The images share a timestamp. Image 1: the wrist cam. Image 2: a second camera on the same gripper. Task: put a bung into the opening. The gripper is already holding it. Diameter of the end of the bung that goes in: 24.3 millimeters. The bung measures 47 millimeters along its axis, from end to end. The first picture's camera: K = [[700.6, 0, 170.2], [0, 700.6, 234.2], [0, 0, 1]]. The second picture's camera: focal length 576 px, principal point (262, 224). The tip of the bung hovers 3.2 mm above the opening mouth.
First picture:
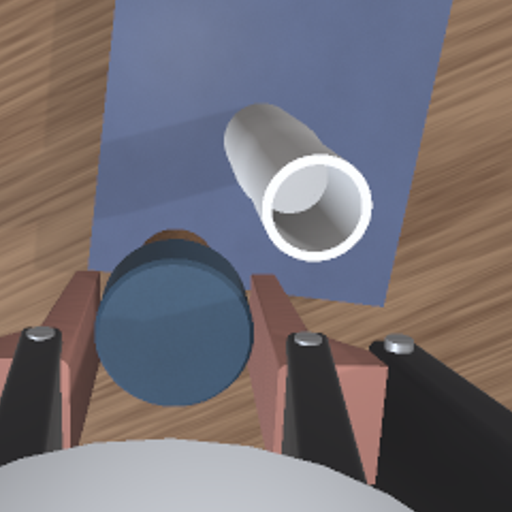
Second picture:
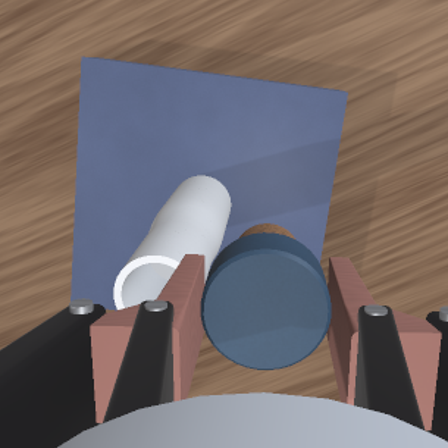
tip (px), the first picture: (175, 268)
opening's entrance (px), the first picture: (316, 209)
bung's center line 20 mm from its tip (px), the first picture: (175, 293)
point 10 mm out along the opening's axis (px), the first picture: (324, 217)
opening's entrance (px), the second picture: (156, 296)
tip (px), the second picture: (266, 255)
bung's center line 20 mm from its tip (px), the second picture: (266, 276)
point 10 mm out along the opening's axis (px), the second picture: (150, 307)
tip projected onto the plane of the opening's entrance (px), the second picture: (266, 252)
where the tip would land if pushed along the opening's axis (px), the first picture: (175, 264)
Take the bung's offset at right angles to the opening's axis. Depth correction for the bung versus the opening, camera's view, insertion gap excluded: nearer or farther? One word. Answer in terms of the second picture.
farther
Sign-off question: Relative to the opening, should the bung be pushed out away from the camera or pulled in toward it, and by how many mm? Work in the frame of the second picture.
Out away from the camera, 26 mm
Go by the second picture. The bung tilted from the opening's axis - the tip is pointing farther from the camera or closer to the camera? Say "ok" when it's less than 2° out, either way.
ok
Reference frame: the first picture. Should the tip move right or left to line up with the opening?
right
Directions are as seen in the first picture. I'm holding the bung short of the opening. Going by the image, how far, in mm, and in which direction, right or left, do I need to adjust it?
42 mm, right
